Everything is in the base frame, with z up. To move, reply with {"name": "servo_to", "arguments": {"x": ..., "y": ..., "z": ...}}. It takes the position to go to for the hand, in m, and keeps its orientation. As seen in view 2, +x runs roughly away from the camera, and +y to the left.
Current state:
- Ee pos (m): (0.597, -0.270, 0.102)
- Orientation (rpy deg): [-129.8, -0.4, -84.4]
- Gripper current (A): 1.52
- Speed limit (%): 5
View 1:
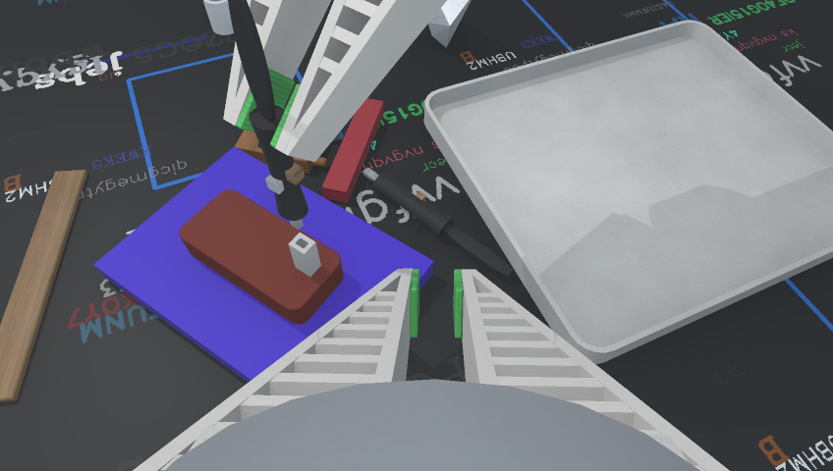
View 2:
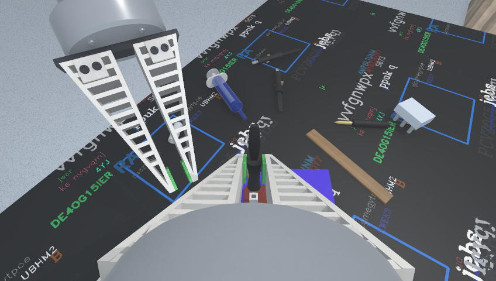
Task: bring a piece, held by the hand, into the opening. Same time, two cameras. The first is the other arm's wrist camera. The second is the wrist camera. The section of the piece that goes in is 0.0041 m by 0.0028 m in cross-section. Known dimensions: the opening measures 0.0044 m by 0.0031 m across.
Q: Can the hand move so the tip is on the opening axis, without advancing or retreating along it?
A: {"name": "servo_to", "arguments": {"x": 0.597, "y": -0.270, "z": 0.102}}

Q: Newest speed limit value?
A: 5%
